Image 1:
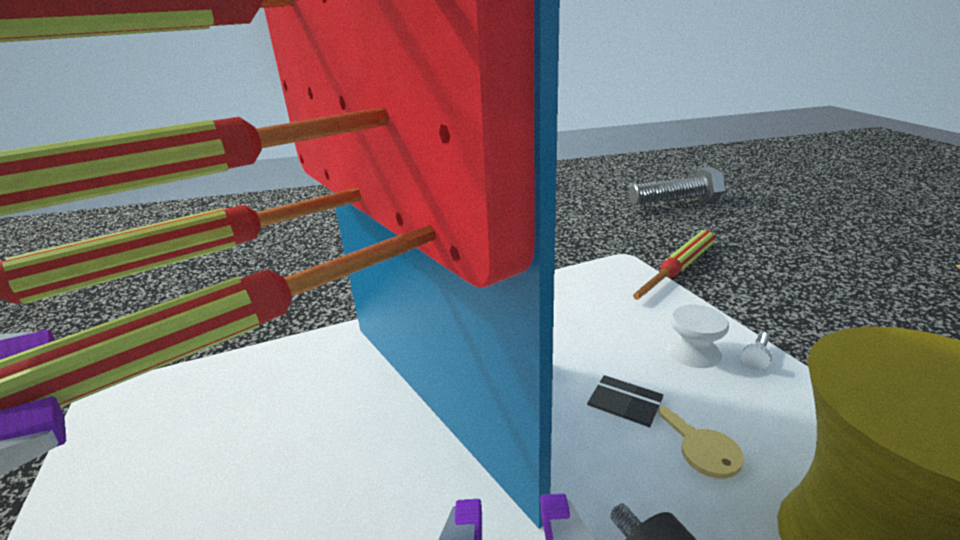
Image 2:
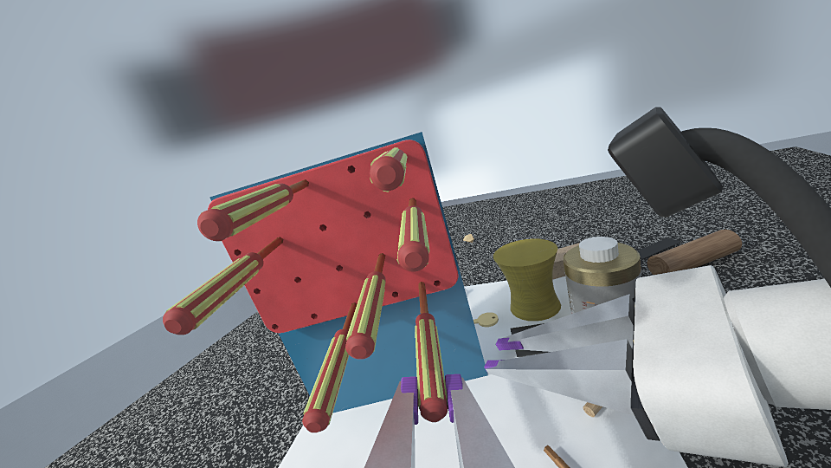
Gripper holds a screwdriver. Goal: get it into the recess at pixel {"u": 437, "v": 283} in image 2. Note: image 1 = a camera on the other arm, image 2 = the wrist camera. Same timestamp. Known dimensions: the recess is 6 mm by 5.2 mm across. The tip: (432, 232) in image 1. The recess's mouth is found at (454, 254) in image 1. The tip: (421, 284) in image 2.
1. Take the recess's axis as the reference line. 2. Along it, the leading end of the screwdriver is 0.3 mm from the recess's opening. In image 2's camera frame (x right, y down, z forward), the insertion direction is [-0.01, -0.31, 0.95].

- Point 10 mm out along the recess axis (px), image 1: (425, 264)
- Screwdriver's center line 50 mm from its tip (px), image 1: (270, 293)
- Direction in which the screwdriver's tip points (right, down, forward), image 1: [0.80, -0.36, 0.48]
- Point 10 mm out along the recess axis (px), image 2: (438, 289)
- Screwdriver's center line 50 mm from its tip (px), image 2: (425, 322)
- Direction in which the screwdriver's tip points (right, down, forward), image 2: [-0.03, -0.35, 0.93]
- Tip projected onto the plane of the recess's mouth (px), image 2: (421, 284)
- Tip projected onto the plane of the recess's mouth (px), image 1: (432, 232)

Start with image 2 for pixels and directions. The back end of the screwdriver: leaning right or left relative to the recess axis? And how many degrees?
Right, 1 degree

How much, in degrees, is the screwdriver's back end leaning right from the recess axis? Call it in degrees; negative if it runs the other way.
1

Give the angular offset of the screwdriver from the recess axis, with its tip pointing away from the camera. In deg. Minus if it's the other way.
-3

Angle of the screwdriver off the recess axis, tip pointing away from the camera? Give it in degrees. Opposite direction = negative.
-3

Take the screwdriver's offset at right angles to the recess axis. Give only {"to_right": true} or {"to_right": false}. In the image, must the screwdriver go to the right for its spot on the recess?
{"to_right": true}

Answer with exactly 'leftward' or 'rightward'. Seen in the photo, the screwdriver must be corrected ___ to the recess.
rightward

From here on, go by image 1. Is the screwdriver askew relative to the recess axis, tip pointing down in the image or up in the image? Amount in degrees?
Up, 3 degrees

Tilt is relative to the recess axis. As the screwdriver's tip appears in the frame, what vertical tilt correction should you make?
Tip tilted down
